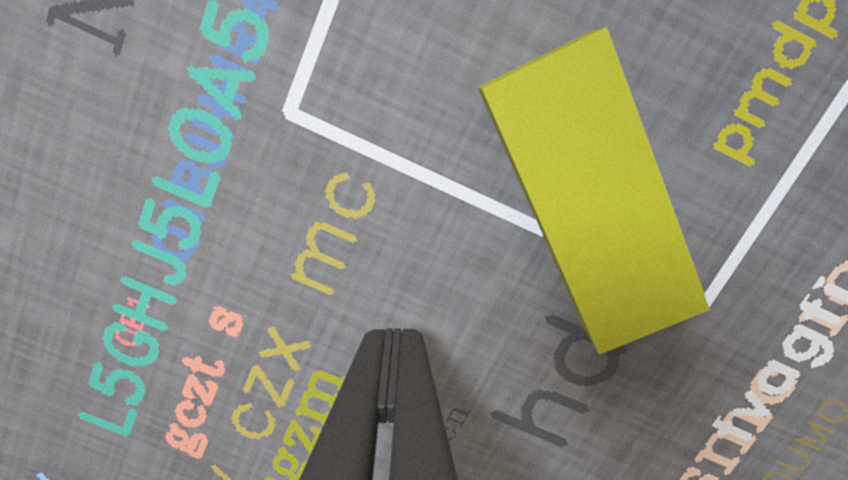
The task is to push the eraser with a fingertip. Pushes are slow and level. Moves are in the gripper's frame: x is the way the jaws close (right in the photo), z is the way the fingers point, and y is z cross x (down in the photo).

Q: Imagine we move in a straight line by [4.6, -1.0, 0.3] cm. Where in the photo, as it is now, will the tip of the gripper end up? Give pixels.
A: [619, 285]

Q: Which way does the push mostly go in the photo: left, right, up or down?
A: right

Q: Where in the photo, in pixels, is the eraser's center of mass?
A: [593, 198]

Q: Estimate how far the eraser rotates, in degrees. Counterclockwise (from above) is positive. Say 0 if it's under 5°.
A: 24

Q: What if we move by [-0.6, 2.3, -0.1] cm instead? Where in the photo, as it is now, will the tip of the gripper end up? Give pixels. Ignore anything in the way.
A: [375, 412]

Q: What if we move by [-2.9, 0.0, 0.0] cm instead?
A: [256, 335]

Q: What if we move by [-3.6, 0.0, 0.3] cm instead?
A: [231, 328]

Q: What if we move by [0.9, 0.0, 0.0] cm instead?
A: [437, 335]
